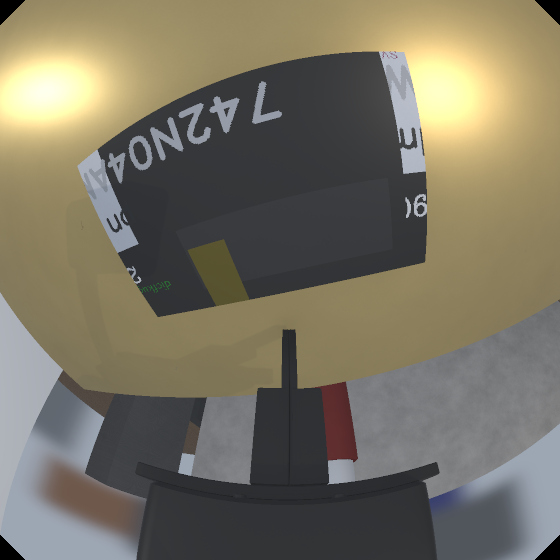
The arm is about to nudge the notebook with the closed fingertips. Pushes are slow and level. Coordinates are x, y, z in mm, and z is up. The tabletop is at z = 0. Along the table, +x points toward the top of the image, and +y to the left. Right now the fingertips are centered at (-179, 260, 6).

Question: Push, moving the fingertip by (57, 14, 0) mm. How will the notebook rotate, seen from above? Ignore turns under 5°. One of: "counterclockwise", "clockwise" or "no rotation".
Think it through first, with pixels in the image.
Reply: The push goes from (288, 333) to (261, 245).
In the image, it goes mostly up.
The center of mass is at (249, 194).
The push's line passes through the center of mass.
Pushing up, through the center of mass, slides it with almost no turn.
Answer: no rotation
